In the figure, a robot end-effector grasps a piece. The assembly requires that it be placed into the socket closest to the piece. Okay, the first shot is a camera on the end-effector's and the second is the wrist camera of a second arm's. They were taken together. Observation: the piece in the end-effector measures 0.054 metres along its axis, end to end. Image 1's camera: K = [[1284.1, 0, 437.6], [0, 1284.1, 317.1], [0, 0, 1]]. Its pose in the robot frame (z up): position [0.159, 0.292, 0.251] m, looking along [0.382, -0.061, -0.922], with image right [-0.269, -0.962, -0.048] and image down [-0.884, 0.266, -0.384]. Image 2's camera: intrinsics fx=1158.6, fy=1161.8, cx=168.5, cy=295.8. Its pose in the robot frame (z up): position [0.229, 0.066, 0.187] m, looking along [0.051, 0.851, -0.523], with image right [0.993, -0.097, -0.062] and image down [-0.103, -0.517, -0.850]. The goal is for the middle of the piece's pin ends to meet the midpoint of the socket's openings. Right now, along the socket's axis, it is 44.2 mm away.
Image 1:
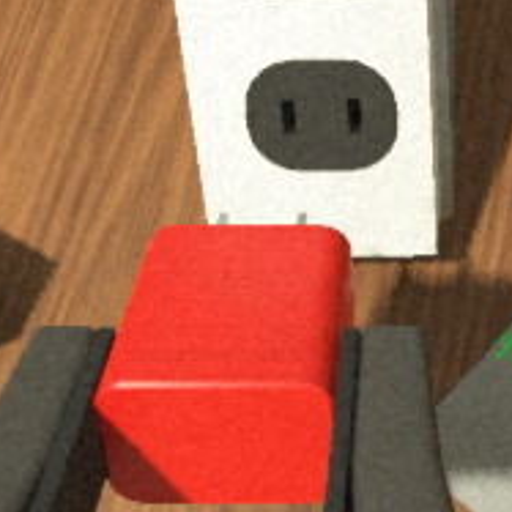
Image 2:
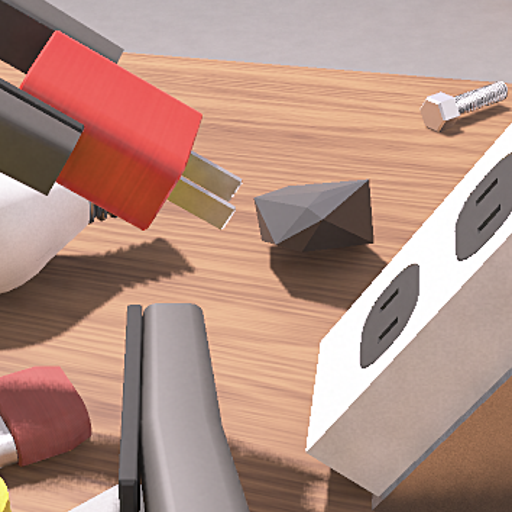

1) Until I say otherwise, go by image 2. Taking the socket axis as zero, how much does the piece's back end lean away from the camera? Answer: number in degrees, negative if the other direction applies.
-1
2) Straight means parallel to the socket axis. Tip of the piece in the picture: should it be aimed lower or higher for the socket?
lower
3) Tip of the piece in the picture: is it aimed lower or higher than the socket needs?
higher
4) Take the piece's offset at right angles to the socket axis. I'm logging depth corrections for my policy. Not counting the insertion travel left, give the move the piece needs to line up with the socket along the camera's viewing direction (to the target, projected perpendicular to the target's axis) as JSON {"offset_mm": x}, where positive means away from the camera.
{"offset_mm": -4}
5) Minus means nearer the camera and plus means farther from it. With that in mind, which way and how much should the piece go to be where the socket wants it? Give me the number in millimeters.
-4 mm
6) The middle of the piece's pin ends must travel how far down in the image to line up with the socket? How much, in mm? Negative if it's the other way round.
+2
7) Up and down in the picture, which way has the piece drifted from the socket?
Up
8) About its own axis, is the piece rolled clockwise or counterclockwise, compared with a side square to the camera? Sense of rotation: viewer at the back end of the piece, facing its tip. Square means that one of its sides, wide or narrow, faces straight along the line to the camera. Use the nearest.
clockwise
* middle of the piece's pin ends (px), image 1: [265, 228]
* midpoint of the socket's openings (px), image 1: [321, 117]
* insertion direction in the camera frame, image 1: [0.04, -0.55, 0.84]
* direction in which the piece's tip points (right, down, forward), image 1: [0.00, -0.58, 0.82]
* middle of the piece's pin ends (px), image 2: [232, 204]
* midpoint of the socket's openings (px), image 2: [388, 315]
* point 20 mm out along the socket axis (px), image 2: [317, 270]
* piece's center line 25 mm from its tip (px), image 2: [138, 151]
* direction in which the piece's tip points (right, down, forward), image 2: [0.87, 0.47, 0.15]
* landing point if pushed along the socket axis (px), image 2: [389, 304]
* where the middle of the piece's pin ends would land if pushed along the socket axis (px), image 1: [299, 116]
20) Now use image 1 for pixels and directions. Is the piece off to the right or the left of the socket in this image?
The left
